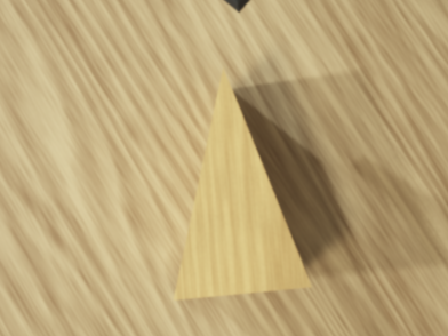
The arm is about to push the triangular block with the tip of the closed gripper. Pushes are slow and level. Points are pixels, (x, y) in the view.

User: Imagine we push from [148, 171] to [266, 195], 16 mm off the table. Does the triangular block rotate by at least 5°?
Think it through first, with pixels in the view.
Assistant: In the view, it goes mostly right.
The center of mass is at [239, 213].
The push's line passes above the center of mass.
Pushing right, above the center of mass, turns it clockwise.
Answer: Yes.
